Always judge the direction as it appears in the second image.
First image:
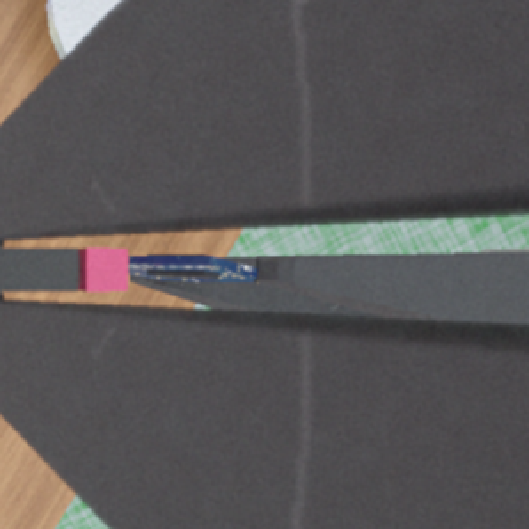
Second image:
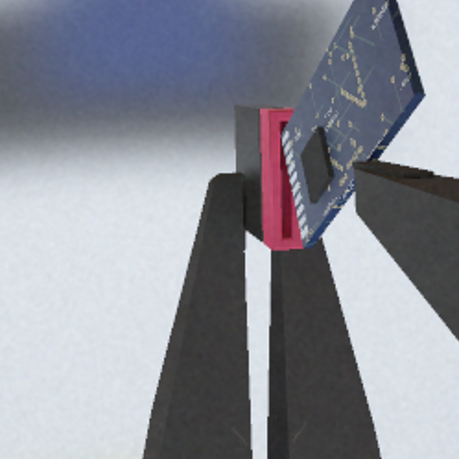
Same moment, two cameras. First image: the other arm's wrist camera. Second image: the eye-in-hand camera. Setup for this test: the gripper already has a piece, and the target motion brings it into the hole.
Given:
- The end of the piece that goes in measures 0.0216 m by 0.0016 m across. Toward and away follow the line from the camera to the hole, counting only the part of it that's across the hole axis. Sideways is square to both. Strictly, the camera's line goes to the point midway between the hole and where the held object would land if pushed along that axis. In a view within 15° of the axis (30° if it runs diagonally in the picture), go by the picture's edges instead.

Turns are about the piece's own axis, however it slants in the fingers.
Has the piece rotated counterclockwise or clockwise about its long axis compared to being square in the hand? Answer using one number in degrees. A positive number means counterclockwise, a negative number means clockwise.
-1.3
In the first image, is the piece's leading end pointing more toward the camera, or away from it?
toward
